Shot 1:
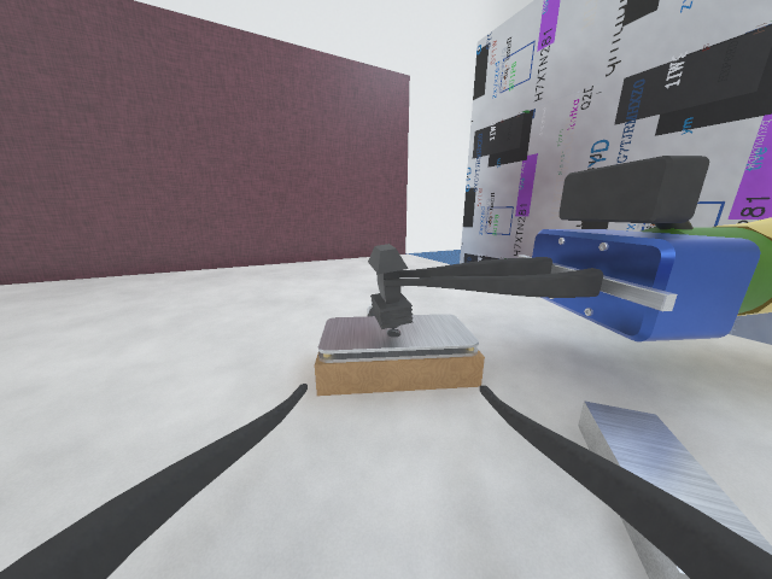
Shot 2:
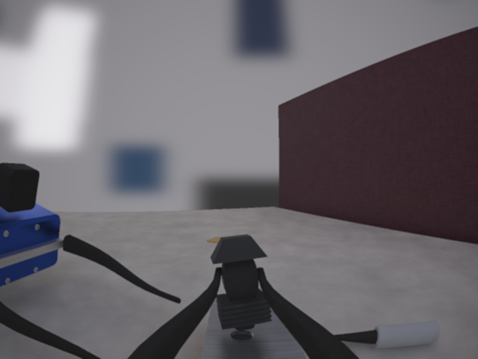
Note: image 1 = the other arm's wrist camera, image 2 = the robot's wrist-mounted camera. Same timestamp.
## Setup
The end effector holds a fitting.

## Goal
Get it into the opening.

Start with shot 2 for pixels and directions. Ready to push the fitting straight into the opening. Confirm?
Not yet. Swing the fitting's tail end 6° to the right and 6° toward the viewer, pivoting on its tip. Turn it 10° clockwise, as seen from its tail end. Shift the fitting 2 mm to the left and 1 mm toward the viewer. Then guide it straight in.
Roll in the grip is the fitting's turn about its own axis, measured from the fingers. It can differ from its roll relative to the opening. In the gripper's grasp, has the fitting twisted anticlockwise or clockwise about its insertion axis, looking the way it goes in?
Anticlockwise
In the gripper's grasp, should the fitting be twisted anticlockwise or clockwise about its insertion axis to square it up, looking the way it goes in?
Clockwise
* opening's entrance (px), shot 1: [393, 332]
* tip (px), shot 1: [392, 324]
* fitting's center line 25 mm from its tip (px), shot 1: [389, 290]
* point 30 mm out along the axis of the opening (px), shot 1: [394, 290]
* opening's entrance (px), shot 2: [241, 335]
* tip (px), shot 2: [244, 326]
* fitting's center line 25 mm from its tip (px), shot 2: [240, 287]
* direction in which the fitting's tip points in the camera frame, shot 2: [0.10, 0.99, -0.10]
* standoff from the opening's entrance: 6 mm
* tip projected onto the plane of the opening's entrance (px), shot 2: [244, 334]
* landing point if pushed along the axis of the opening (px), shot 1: [392, 332]
